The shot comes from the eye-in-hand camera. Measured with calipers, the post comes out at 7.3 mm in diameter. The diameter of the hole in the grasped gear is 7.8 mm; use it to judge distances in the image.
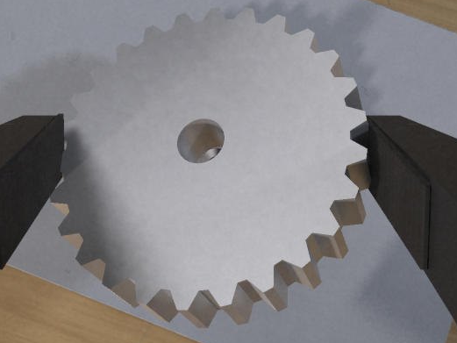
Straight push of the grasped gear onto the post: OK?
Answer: No. Swing the grasped gear's back end 15° to the right and 25° toward the bottom of the picture, pivoting on its leading end. Then push it straight on.

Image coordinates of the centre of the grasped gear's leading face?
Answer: (217, 167)

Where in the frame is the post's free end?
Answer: (216, 165)

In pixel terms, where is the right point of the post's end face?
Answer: (226, 165)

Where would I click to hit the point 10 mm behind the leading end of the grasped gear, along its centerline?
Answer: (201, 141)

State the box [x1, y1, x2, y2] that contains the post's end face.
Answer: [207, 155, 226, 175]

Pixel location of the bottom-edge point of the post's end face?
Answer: (216, 175)

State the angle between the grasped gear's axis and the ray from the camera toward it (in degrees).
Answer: 29

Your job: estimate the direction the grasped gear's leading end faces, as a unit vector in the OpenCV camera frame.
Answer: [0.27, 0.55, 0.79]

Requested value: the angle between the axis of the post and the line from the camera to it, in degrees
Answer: 1
